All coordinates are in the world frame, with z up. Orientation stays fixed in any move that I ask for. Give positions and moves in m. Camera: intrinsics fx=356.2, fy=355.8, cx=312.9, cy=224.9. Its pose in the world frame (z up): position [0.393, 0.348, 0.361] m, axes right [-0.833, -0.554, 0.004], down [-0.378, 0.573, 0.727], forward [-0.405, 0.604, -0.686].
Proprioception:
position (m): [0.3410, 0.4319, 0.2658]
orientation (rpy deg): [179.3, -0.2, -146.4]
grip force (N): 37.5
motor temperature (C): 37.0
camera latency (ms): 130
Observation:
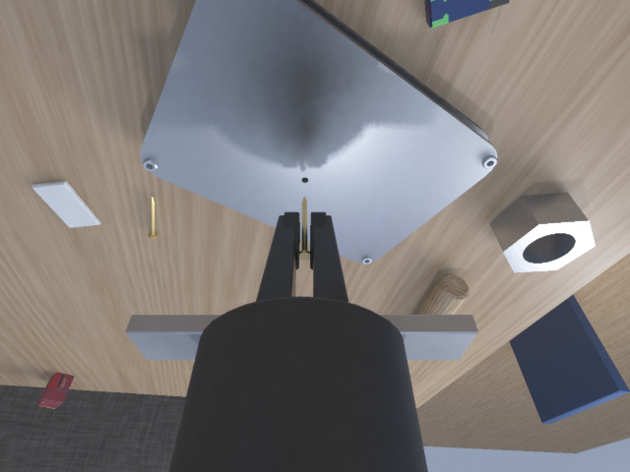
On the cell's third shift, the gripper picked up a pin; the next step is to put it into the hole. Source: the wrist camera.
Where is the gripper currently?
[0.3410, 0.4319, 0.2658]

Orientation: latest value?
[179.3, -0.2, -146.4]

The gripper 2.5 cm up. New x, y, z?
[0.3410, 0.4319, 0.2908]
